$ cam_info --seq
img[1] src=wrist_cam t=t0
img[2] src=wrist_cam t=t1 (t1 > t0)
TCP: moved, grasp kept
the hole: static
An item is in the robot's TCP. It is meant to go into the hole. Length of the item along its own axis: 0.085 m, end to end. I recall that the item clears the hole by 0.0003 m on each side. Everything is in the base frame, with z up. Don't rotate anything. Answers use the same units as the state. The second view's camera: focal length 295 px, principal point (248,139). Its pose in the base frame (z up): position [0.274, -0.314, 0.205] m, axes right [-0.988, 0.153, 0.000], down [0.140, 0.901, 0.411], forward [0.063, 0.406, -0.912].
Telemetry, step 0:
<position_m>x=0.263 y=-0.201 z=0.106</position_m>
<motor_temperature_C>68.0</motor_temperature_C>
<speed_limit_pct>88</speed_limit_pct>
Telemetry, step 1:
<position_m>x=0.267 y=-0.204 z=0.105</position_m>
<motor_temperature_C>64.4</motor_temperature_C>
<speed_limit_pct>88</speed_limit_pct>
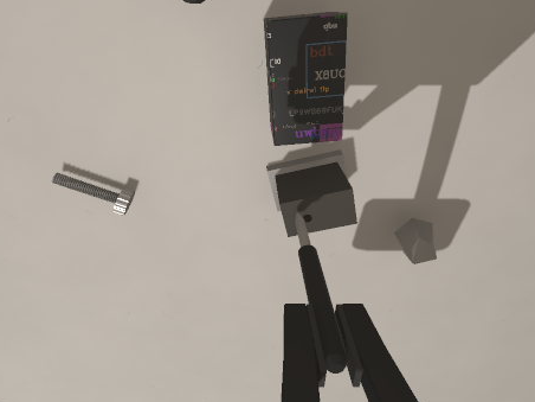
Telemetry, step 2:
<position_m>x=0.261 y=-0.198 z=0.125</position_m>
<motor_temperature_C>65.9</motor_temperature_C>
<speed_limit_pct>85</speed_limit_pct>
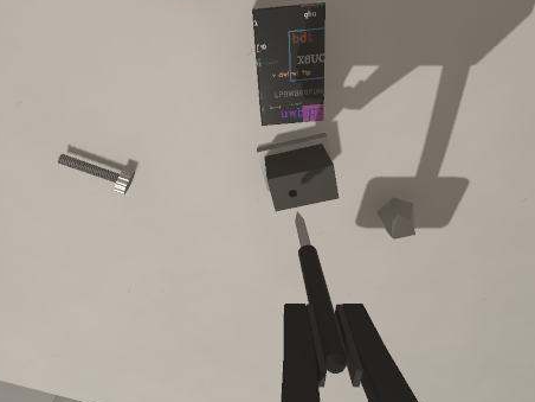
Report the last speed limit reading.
85%
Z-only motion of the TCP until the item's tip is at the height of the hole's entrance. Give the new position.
x=0.261 y=-0.198 z=0.105
